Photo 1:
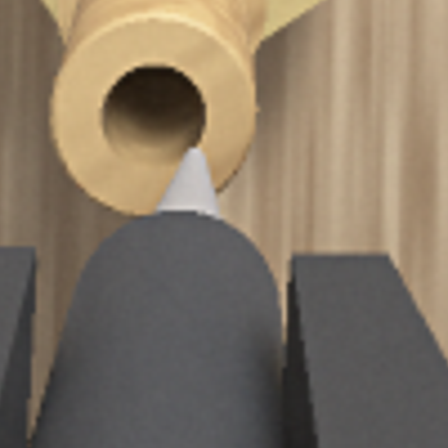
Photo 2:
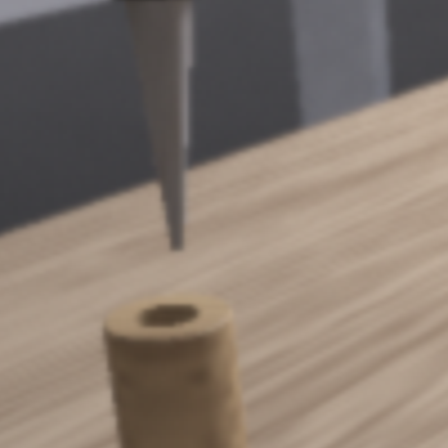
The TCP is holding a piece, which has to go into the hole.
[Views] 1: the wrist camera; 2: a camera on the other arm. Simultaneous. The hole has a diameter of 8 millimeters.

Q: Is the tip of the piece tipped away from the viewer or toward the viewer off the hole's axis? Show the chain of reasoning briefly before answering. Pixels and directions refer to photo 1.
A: Tip at (194, 158)
30 mm back along its center line: (175, 325)
If it were straight, that would be at (192, 378)
The difference has a component of 51.7 px toward the viewer
At about 19.27 px/mm, that's 51.7 / 19.27 = 2.7 mm
Its back end leans asin(2.7 / 30) = 5° that way, so its tip points away from the viewer
Final answer: away
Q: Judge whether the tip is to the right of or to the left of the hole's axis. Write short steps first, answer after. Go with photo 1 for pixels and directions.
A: Tip at (194, 158), hole at (153, 117)
Gap along the axis ≈ 8.6 mm
Pushed straight in, it lands at (195, 114)
Its miss has a component of 41.5 px to the right
Scale that way ≈ 13.18 px/mm
Offset = 41.5 / 13.18 = 3.1 mm
Final answer: right
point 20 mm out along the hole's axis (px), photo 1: (144, 229)
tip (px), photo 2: (177, 250)
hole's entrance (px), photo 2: (166, 315)
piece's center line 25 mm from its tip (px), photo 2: (160, 28)
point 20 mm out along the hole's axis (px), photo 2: (145, 151)
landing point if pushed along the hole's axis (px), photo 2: (186, 319)
